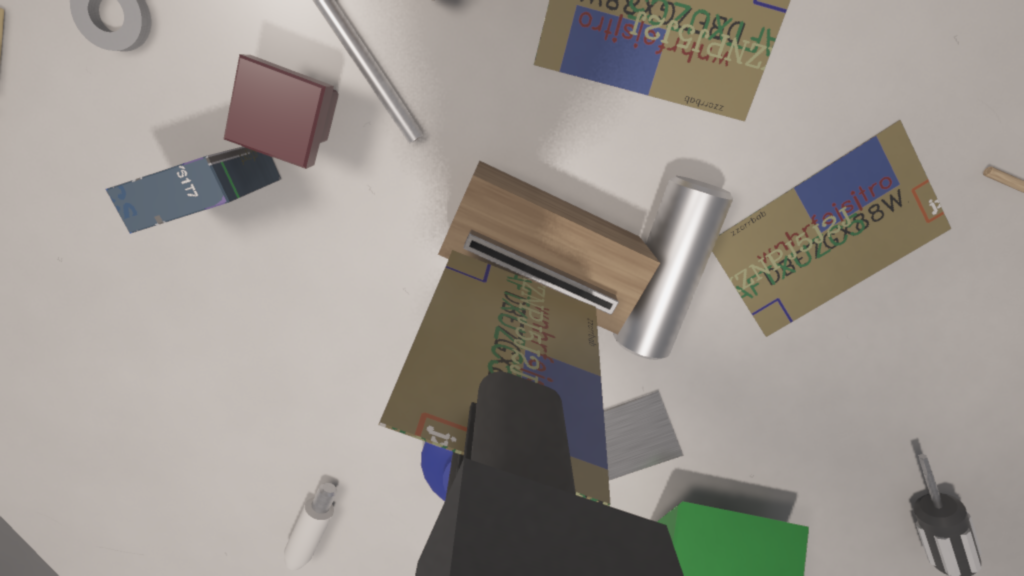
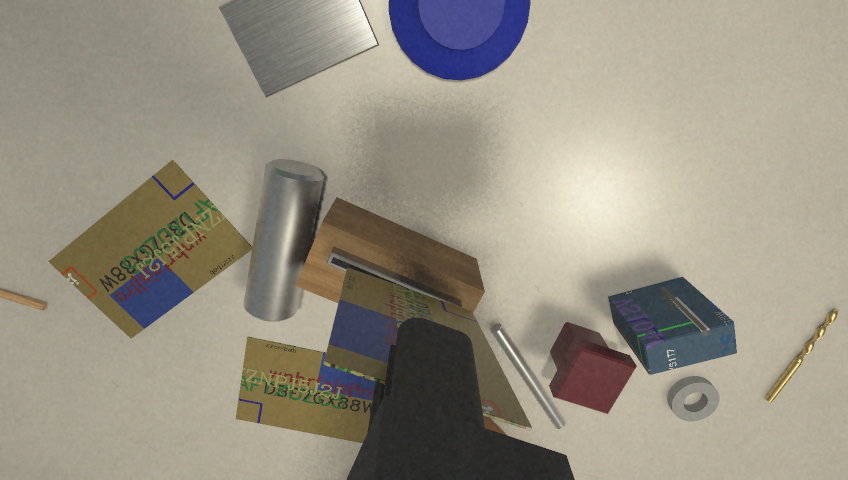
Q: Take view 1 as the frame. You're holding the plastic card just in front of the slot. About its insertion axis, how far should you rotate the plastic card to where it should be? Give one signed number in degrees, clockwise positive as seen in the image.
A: +3°

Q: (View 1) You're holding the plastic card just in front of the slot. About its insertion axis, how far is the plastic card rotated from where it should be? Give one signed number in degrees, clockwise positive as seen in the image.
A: -3°

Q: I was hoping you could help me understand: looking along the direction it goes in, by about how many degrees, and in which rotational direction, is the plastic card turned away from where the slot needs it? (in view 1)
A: 3° counterclockwise

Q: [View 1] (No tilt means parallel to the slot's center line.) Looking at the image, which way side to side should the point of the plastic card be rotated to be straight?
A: Left

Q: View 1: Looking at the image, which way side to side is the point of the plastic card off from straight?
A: Right

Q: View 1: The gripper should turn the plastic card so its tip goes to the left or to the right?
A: So the tip goes to the left.

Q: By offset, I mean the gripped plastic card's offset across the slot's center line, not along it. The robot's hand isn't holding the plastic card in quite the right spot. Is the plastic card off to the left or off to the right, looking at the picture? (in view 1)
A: It's off to the left.

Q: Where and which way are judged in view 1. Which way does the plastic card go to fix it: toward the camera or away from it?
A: Away from the camera, 0.6 mm.

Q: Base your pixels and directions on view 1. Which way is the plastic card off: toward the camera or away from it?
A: Toward the camera, 0.6 mm.

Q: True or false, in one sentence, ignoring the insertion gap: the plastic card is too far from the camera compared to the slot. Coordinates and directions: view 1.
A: False, it is not too far from the camera.

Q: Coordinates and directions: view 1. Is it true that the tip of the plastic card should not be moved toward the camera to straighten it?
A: Yes
